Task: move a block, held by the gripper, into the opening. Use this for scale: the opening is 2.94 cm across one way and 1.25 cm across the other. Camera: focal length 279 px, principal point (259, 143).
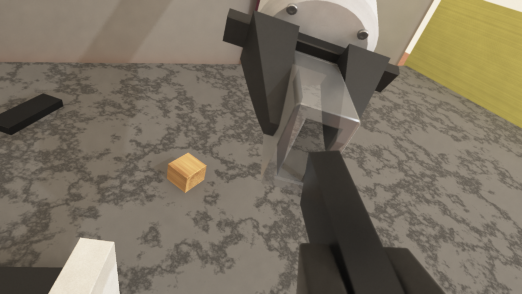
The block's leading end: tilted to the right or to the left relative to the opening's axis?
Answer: left
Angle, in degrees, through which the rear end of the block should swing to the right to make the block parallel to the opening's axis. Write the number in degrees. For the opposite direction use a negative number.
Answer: -8
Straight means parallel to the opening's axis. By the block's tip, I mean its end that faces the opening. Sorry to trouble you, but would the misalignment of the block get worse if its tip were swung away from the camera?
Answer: No
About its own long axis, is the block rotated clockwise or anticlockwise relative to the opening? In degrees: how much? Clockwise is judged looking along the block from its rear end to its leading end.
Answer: 17° anticlockwise
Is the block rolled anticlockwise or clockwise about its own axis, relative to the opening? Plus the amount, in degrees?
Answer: 17° anticlockwise
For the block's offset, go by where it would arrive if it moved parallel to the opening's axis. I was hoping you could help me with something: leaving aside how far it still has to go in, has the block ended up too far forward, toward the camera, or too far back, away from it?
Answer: back
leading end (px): (317, 178)
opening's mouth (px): (305, 155)
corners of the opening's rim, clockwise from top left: (306, 120), (339, 130), (305, 185), (276, 177)
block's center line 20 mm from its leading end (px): (334, 229)
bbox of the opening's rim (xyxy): [276, 120, 339, 185]
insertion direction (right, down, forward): [0.05, -0.63, 0.77]
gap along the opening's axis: 9.7 mm
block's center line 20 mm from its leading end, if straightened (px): (325, 228)
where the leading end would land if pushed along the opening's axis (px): (314, 160)
